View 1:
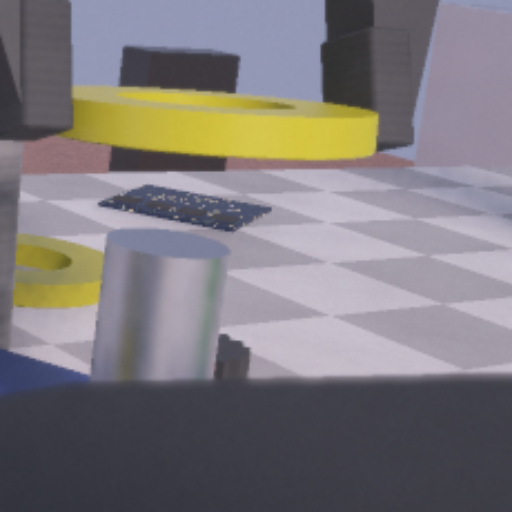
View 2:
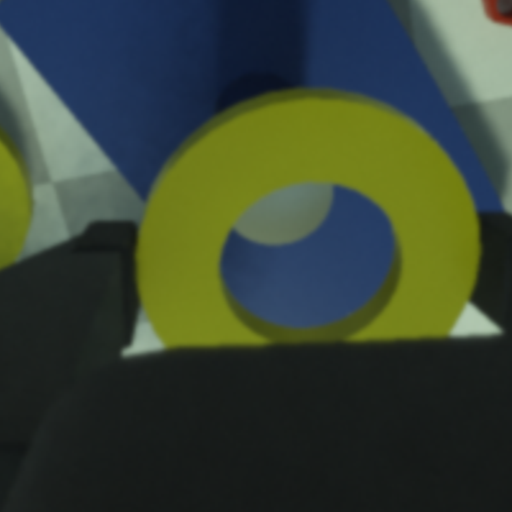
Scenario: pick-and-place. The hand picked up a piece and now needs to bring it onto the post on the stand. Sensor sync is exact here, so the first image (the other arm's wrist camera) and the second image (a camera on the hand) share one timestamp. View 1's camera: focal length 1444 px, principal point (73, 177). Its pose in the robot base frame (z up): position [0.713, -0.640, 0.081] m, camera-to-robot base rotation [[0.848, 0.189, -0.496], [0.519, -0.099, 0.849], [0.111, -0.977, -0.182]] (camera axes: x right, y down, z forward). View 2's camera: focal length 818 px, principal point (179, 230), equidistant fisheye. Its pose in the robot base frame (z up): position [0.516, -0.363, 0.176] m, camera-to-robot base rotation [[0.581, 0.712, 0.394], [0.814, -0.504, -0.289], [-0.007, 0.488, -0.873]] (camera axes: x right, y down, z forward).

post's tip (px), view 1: (168, 242)
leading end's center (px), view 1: (202, 138)
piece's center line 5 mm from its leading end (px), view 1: (204, 113)
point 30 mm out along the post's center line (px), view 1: (187, 90)
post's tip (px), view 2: (277, 195)
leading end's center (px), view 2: (307, 251)
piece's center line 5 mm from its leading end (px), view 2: (310, 263)
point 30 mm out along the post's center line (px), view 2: (292, 269)
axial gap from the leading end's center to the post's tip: 21.0 mm
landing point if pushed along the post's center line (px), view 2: (294, 201)
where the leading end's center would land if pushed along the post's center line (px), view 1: (189, 244)
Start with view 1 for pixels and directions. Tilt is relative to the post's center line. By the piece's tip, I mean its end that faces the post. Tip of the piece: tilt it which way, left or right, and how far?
3° to the left
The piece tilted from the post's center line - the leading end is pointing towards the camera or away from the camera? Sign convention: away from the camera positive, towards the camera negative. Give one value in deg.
-3
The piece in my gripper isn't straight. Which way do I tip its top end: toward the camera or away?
Toward the camera.
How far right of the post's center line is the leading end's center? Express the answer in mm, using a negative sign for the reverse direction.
4.1
